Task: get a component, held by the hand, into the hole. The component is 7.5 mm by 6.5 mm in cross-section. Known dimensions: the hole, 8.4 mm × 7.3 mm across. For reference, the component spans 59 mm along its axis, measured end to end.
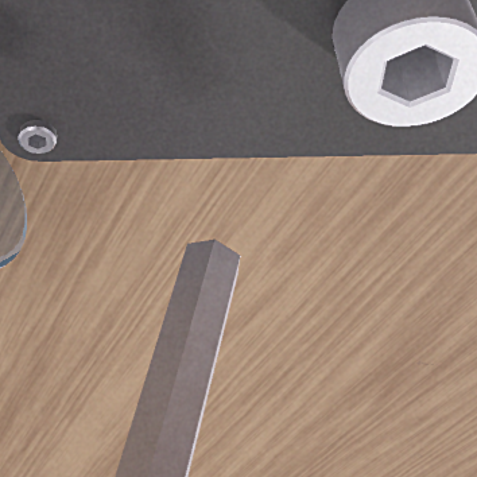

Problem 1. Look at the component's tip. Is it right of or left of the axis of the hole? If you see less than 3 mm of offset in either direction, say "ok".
left
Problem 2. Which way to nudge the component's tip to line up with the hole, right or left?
right
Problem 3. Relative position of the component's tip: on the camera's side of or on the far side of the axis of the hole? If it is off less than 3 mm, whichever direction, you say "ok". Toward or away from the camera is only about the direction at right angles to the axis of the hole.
far side
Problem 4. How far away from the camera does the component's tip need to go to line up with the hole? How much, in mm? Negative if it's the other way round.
-14
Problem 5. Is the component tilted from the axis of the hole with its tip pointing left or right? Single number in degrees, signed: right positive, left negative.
+14
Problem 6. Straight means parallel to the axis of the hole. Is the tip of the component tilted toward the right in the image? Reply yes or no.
yes
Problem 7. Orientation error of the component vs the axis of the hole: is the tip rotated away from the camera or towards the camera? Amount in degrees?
away, 6°
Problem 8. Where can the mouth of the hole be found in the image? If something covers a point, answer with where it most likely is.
[417, 76]
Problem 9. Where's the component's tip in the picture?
[213, 256]
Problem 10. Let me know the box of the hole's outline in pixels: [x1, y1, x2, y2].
[382, 49, 453, 102]
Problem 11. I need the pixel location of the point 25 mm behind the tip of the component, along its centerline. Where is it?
[162, 439]
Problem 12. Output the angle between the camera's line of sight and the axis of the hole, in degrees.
44°
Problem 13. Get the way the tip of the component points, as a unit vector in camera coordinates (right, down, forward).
[0.29, -0.65, 0.70]
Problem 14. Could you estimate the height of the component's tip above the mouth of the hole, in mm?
10 mm
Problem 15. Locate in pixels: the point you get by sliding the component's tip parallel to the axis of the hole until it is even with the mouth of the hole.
[209, 196]
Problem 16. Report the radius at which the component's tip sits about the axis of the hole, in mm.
30 mm
